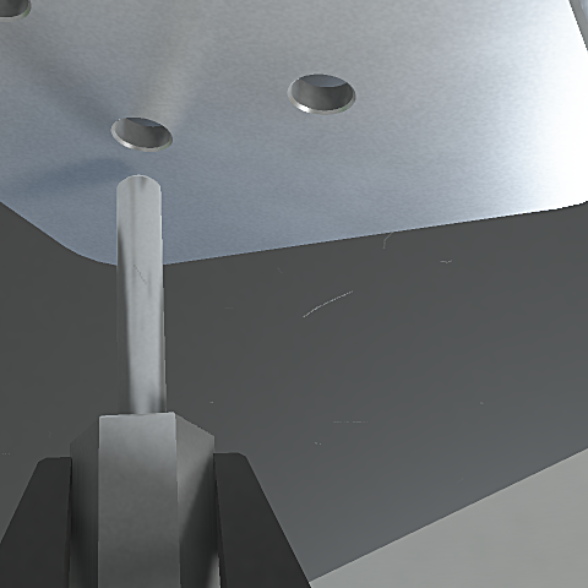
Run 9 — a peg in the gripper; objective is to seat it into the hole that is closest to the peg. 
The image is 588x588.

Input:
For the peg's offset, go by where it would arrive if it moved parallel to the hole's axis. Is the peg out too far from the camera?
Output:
Yes
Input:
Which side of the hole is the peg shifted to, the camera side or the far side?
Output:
The far side, 8 mm.
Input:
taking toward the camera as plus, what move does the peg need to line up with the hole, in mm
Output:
+8 mm
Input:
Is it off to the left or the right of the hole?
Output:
right
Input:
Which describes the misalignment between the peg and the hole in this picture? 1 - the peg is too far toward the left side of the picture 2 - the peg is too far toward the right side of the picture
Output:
2
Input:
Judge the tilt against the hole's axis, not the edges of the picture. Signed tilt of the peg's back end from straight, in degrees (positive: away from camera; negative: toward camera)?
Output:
-7.4°
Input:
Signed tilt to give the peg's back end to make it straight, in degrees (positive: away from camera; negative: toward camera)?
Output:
+7.4°
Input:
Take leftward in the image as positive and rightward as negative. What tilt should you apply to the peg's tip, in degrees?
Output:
-8.8°
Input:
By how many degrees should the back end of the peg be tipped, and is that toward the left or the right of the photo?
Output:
8.8°, toward the left.
